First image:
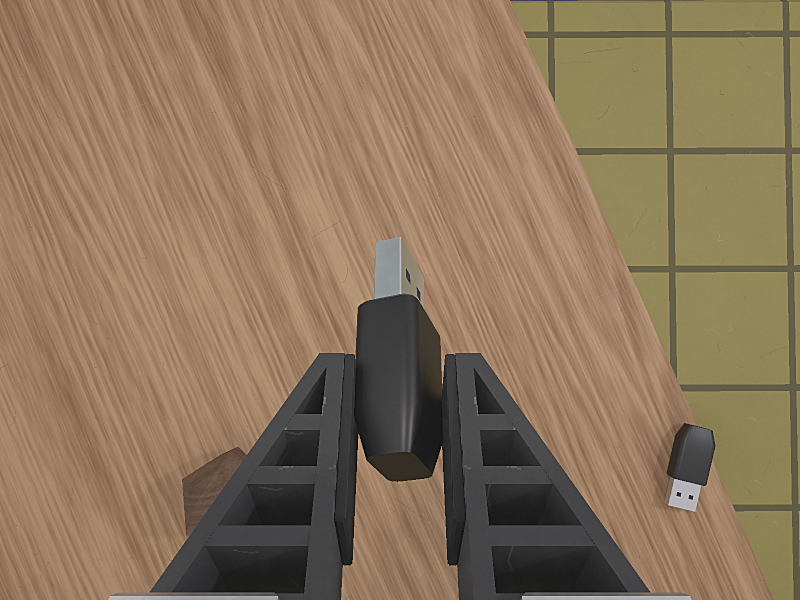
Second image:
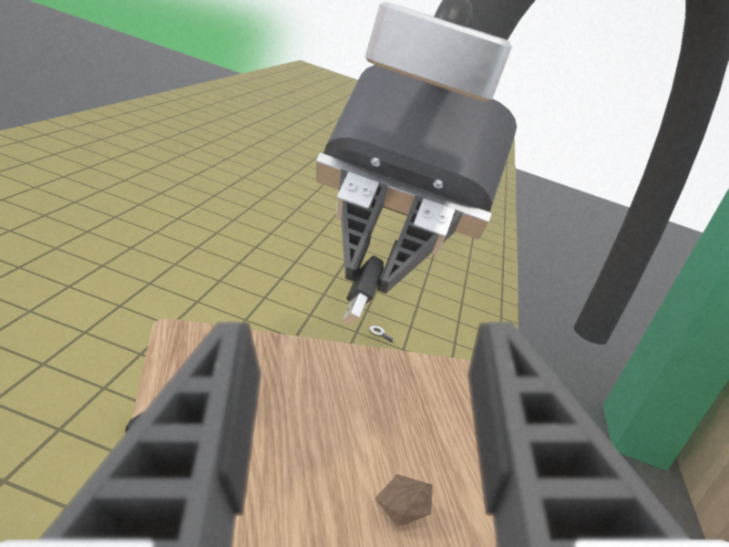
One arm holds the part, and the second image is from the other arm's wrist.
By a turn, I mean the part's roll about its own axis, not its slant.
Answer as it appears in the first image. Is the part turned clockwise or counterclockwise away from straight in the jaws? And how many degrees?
Counterclockwise, 19°

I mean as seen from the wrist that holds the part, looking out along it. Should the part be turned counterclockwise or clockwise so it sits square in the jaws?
Clockwise
